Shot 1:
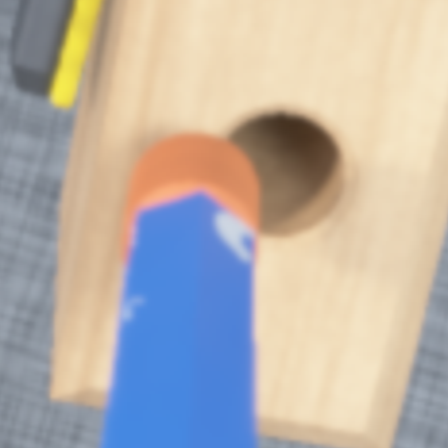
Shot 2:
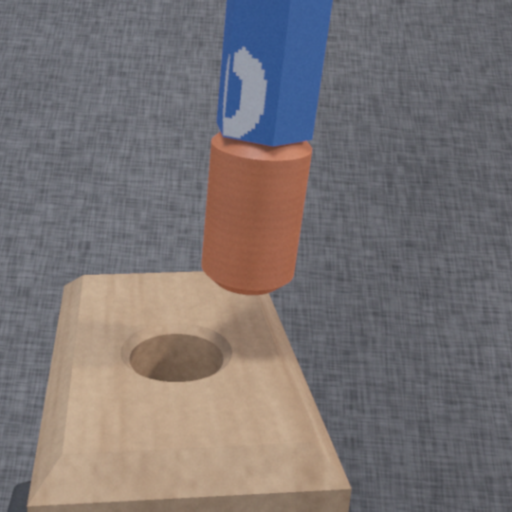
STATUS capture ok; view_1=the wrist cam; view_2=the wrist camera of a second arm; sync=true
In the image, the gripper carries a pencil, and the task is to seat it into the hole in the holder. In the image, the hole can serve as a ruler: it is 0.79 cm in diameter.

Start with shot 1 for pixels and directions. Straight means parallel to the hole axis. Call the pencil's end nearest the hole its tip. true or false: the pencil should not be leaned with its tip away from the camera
true
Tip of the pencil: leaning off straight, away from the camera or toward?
Away
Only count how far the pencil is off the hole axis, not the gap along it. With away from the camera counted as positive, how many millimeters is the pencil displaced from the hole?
-2.5 mm
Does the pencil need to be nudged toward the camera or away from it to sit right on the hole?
Away from it
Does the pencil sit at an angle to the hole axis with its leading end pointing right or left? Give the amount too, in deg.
right, 2°
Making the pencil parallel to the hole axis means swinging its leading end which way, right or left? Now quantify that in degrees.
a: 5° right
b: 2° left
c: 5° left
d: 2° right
b
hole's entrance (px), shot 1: (279, 179)
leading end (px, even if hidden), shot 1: (193, 189)
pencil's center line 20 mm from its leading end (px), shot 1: (186, 302)
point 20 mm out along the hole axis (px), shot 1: (299, 305)
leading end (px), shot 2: (246, 279)
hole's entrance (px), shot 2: (176, 350)
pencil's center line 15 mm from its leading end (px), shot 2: (267, 89)
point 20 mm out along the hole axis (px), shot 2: (176, 112)
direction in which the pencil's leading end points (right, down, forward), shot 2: [-0.06, 0.90, 0.44]
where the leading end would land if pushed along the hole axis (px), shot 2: (242, 353)
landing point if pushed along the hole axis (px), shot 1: (191, 150)
